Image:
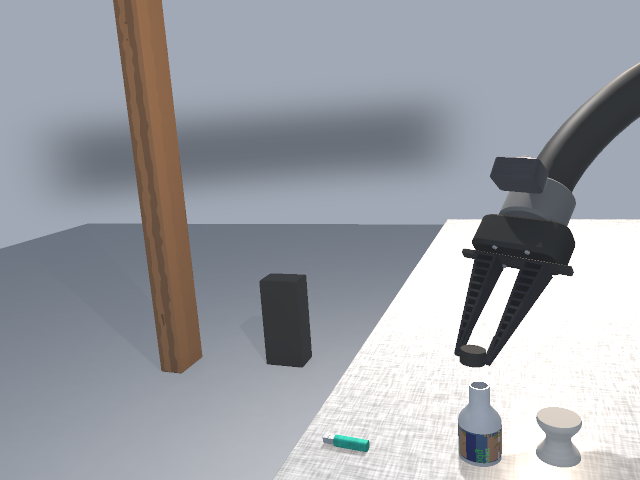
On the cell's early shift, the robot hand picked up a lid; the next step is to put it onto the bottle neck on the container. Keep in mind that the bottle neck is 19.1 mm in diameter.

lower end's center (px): [472, 362]
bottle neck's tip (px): [479, 385]
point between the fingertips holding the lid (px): [471, 359]
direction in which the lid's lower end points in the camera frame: [-0.02, 0.98, 0.17]
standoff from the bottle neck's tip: 21 mm
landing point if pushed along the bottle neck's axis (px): [472, 382]

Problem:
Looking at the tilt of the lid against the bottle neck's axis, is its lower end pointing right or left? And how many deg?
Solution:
left, 5 degrees

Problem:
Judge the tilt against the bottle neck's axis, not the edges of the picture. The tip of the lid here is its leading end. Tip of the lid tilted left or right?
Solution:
Left

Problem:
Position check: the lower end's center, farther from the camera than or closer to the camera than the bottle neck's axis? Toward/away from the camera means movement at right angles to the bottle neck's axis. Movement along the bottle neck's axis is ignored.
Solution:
farther
